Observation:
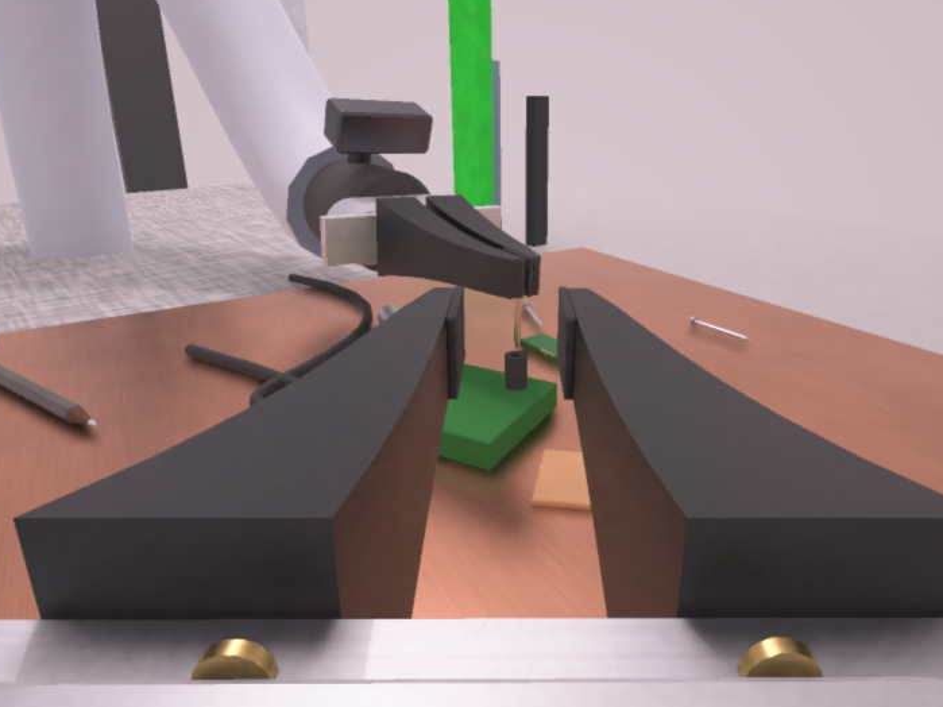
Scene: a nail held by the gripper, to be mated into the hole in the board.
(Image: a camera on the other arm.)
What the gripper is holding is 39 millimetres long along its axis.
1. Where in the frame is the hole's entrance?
(516, 354)
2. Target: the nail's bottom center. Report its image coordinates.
(516, 348)
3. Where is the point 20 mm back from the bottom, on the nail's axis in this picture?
(518, 303)
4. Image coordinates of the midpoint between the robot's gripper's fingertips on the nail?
(527, 278)
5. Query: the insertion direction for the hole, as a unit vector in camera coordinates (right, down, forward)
[0.00, 0.95, 0.31]
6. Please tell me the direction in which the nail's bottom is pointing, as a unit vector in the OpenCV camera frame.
[-0.04, 0.95, 0.31]
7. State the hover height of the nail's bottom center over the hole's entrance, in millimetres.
2 mm
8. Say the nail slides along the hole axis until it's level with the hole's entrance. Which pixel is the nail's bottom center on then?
(516, 353)
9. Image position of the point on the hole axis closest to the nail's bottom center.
(516, 349)
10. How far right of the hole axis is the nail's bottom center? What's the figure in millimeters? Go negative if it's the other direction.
0
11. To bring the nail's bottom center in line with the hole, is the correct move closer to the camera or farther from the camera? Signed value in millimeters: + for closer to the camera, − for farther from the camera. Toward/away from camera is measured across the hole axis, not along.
1
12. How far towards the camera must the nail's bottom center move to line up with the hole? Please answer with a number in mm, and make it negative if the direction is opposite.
1
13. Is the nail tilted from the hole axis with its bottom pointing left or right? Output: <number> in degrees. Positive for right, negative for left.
-3
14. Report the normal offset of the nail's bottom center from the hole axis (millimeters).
1 mm
